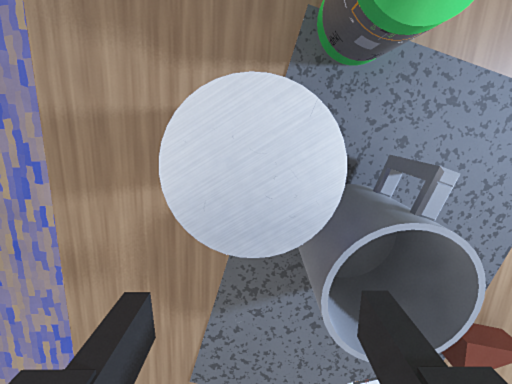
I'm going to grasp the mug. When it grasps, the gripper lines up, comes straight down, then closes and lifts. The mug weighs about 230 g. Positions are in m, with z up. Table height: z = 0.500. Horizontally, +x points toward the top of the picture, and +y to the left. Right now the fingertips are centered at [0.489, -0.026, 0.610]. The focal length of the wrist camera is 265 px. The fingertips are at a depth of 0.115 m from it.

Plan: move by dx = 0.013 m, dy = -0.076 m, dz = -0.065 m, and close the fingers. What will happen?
It's held firmly, and lifts cleanly.
